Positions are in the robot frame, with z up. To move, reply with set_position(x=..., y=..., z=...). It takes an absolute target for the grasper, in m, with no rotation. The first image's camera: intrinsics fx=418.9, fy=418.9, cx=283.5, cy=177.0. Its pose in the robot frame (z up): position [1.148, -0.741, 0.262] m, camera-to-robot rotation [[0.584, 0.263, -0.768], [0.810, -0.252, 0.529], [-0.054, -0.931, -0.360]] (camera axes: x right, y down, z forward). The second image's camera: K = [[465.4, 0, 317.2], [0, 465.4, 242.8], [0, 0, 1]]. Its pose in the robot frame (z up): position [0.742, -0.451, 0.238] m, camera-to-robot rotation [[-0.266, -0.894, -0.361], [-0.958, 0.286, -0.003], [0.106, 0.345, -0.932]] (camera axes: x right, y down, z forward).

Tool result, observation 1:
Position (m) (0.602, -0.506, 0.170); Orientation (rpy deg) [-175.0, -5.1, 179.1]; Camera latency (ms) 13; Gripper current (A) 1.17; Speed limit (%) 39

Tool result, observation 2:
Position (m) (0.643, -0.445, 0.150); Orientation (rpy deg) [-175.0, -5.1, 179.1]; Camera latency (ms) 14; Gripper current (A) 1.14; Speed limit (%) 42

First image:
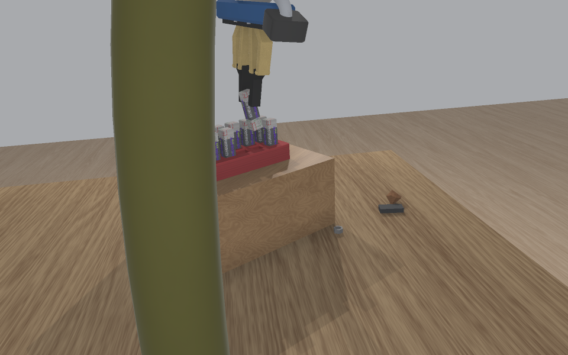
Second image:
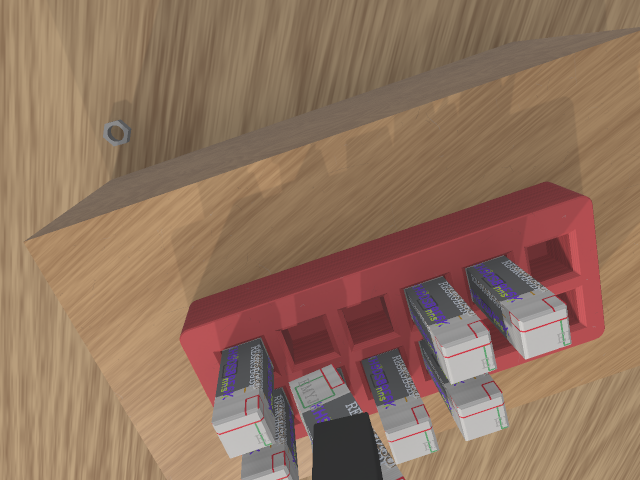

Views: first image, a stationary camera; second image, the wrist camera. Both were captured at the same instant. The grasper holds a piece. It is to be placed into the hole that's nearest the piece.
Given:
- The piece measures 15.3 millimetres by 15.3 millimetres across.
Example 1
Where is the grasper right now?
(0.643, -0.445, 0.150)

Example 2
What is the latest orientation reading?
[-175.0, -5.1, 179.1]

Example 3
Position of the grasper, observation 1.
(0.602, -0.506, 0.170)
